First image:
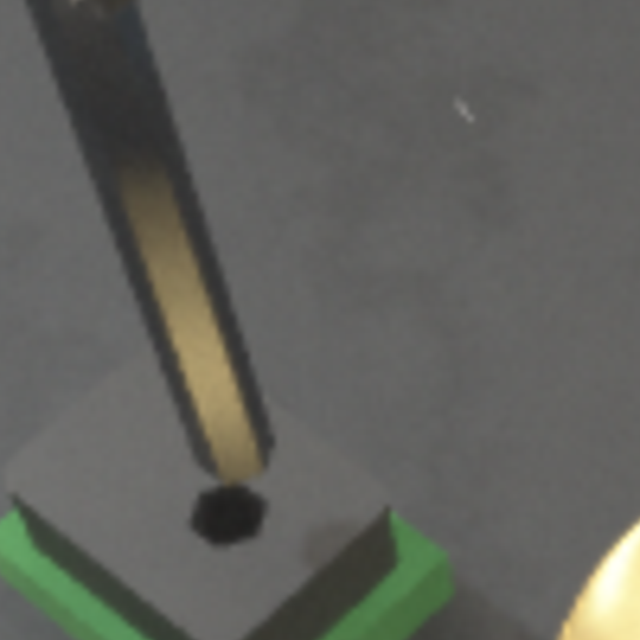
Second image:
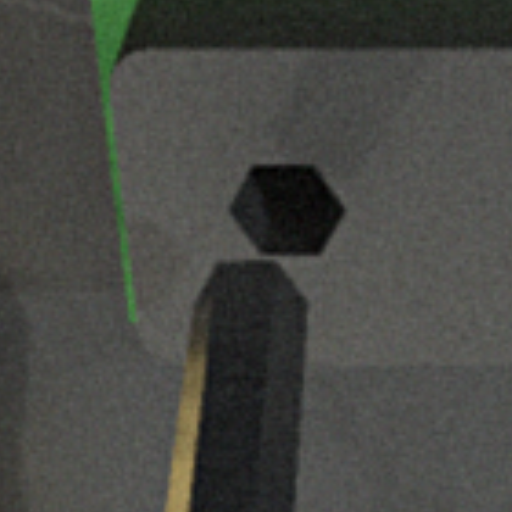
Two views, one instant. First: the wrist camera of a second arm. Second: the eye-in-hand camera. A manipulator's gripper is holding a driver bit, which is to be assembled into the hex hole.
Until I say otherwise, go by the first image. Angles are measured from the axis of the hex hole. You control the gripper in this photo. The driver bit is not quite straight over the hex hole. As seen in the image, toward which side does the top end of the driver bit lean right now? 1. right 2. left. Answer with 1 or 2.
2
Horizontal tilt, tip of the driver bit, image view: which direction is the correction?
Left
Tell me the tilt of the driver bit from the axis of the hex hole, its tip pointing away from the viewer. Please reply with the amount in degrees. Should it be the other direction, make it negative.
-3
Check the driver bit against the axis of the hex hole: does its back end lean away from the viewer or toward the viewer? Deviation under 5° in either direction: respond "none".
none
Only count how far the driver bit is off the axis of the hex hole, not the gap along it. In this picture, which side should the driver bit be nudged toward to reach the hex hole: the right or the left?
It should be nudged toward the left.
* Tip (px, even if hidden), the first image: (237, 456)
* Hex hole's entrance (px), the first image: (228, 514)
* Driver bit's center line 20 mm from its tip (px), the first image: (181, 292)
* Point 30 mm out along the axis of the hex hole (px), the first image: (158, 287)
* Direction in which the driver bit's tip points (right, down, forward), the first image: [0.05, 0.51, 0.86]
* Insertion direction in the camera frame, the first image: [0.01, 0.47, 0.88]
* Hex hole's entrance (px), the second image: (287, 210)
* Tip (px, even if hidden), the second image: (251, 300)
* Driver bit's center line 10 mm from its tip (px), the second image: (242, 390)
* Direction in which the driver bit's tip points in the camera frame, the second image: [-0.06, -0.59, 0.80]
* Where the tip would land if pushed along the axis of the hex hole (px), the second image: (265, 234)
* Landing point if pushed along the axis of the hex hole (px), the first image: (253, 511)
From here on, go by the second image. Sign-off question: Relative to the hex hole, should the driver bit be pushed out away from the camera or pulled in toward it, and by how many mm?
In toward the camera, 2.0 mm
